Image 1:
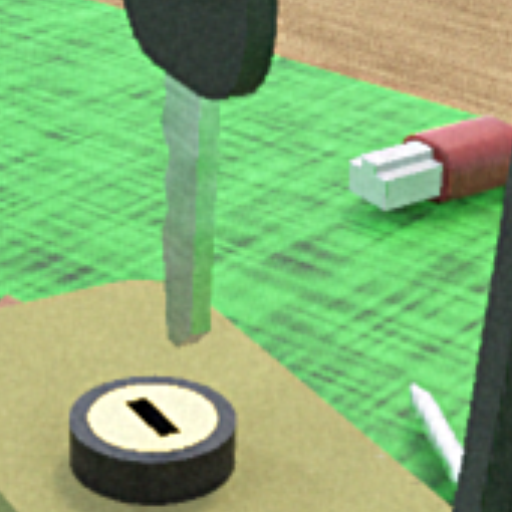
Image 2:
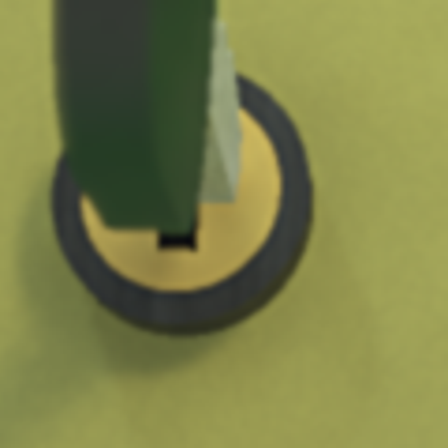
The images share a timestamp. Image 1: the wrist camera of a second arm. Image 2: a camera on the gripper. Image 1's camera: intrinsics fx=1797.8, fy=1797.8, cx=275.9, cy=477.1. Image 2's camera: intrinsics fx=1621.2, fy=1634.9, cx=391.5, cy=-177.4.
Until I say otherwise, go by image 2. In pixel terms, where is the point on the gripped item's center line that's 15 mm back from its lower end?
x=206, y=88

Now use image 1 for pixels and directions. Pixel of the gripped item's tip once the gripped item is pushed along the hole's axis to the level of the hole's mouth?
x=180, y=407

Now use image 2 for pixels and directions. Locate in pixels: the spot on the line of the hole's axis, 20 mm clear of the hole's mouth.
x=145, y=110

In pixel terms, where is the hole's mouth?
x=181, y=188

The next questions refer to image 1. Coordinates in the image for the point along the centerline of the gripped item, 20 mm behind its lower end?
x=187, y=172

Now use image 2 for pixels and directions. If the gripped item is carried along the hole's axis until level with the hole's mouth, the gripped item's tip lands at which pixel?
x=234, y=182

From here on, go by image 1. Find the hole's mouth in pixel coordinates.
x=152, y=417

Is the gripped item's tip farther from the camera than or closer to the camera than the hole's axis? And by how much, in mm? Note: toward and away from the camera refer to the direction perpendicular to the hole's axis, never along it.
2.3 mm farther

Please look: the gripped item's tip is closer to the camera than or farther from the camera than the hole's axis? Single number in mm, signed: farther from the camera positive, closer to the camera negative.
2.3

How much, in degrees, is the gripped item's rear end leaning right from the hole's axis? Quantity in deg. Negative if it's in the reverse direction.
1

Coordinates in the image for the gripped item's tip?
x=181, y=340

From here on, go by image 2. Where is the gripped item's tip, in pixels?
x=223, y=151

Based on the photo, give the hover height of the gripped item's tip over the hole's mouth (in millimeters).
8.6

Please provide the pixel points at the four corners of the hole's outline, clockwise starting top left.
x=165, y=127, x=204, y=128, x=197, y=251, x=156, y=251

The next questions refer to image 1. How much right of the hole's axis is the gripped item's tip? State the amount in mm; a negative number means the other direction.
3.1

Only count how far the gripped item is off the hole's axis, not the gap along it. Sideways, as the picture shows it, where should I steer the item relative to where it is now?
Further left

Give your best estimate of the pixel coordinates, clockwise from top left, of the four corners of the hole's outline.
x=123, y=402, x=145, y=396, x=183, y=432, x=160, y=438

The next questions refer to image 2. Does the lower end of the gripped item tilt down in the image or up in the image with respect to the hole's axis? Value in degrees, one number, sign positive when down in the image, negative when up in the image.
0

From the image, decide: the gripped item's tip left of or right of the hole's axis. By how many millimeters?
3.8 mm right
